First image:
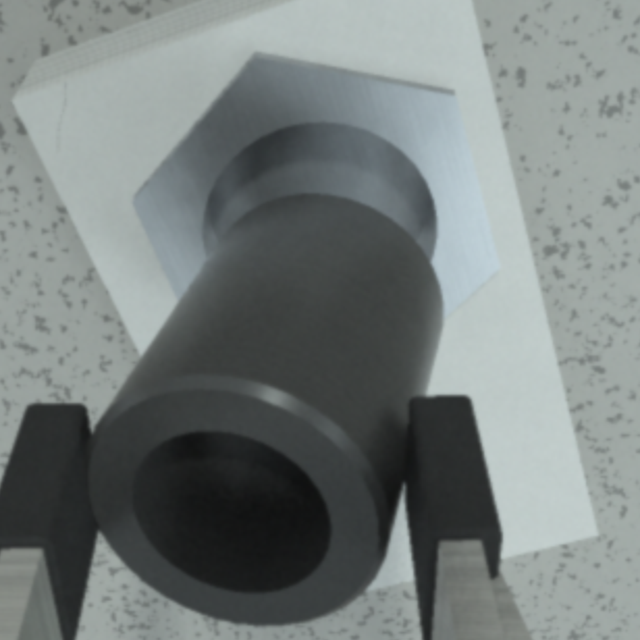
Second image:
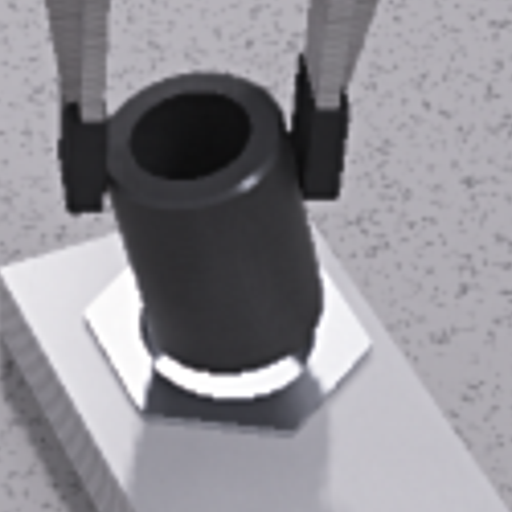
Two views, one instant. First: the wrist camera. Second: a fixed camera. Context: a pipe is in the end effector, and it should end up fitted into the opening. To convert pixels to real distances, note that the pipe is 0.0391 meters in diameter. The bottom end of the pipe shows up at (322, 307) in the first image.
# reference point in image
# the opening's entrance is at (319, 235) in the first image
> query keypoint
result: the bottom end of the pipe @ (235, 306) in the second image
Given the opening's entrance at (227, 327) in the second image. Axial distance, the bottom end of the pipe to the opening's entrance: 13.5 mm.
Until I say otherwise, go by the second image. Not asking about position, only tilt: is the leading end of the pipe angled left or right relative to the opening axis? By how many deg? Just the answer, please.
14 degrees right

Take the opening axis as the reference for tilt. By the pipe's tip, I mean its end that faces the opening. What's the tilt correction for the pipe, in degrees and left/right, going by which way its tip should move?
14° left

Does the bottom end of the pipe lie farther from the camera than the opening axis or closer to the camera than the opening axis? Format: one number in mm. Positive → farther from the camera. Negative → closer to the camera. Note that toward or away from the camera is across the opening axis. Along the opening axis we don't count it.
-5.9

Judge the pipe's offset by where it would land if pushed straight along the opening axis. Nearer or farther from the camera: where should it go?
farther
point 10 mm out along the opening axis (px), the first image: (321, 264)
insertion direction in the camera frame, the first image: [0.00, -0.59, 0.81]
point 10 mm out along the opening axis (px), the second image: (229, 296)
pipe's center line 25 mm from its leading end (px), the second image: (214, 228)
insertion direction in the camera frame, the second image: [0.02, 0.74, 0.67]
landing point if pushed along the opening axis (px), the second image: (231, 347)
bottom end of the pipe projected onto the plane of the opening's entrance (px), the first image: (320, 267)
